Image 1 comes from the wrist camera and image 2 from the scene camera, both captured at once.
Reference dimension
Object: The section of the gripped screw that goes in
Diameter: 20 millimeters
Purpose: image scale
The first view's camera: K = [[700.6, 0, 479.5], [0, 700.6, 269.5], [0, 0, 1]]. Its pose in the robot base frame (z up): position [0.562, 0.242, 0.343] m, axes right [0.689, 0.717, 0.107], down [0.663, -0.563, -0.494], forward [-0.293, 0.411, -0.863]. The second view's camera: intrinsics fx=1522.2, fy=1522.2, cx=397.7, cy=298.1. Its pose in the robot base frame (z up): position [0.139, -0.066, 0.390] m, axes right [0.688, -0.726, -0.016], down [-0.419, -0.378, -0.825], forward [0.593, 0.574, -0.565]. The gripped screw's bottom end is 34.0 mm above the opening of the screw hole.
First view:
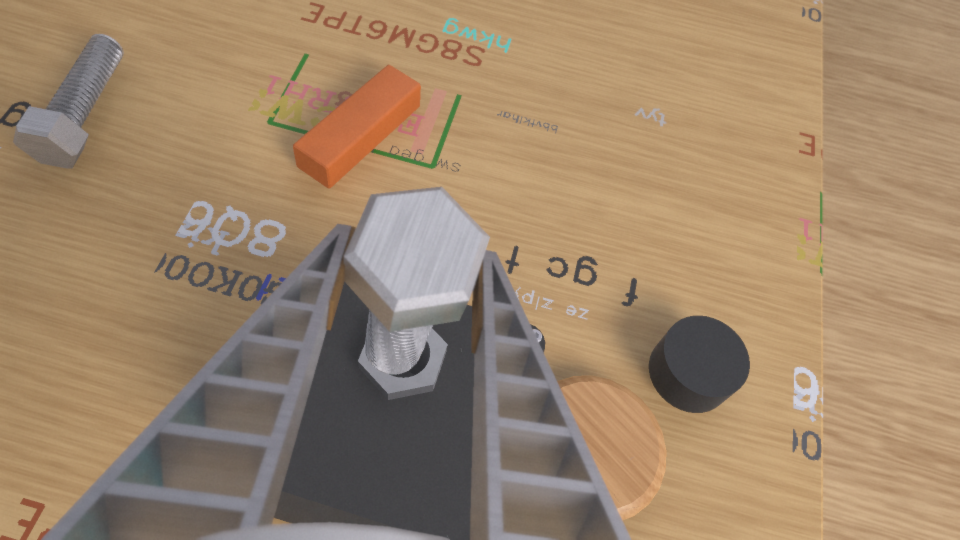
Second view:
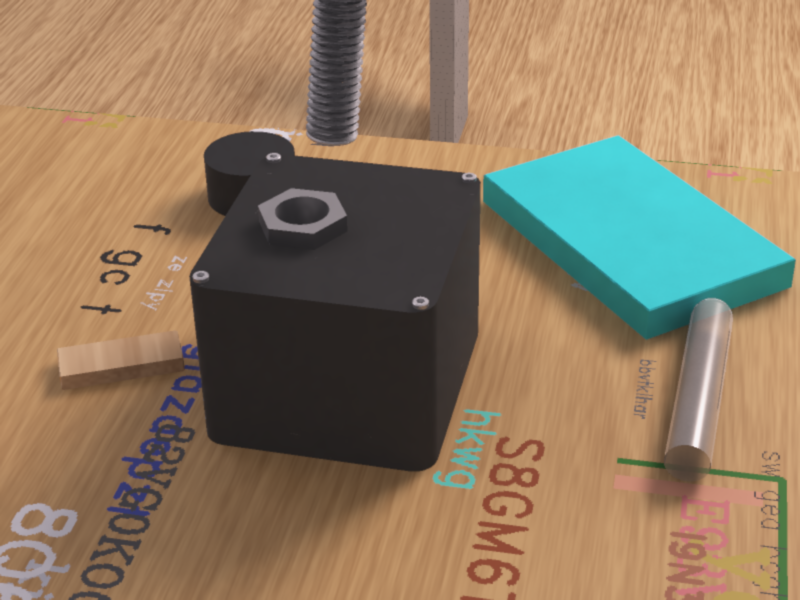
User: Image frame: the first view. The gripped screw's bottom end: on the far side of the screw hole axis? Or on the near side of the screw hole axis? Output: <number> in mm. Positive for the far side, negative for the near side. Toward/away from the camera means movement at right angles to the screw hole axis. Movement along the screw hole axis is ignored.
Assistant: -13

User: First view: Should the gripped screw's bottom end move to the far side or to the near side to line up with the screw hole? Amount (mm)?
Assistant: Far side, 13 mm

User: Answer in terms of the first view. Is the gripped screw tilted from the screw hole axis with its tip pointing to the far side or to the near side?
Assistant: Far side

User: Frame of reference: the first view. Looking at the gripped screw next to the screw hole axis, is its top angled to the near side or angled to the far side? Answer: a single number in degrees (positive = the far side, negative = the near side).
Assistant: -6

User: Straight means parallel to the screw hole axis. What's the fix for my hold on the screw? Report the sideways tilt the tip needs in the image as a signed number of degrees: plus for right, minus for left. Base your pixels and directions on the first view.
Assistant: 4°

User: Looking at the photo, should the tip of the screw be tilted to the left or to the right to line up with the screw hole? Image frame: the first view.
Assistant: To the right.
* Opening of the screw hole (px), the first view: (403, 352)
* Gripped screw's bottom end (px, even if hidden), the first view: (393, 347)
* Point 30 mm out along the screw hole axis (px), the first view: (404, 319)
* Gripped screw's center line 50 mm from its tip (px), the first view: (406, 295)
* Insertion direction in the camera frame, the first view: [-0.11, 0.49, 0.86]
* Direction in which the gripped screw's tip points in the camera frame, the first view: [-0.19, 0.40, 0.90]
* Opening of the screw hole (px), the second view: (302, 210)
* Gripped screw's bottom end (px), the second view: (331, 136)
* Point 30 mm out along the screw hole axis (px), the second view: (297, 142)
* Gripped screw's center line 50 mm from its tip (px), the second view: (339, 8)
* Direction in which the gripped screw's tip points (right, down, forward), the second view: [-0.08, 0.87, 0.49]
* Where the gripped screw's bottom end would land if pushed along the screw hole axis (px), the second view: (335, 213)
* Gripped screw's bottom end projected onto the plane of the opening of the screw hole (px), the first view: (393, 382)

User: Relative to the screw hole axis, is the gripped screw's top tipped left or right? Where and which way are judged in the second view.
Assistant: Right
